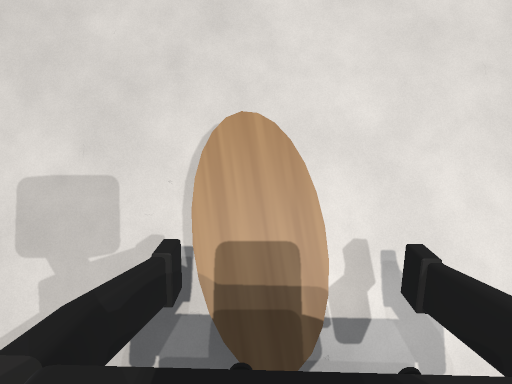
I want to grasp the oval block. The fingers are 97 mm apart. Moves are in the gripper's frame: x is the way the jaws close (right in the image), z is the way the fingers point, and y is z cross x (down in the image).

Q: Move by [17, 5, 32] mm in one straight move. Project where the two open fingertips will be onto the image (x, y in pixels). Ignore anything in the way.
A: [226, 247] and [410, 251]

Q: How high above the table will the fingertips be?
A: 2 mm

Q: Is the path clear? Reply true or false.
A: false

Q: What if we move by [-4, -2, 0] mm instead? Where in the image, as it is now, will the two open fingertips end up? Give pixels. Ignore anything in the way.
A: [172, 258] and [394, 263]

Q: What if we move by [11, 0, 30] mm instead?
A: [215, 240] and [401, 244]

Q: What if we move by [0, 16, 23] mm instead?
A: [192, 274] and [382, 278]
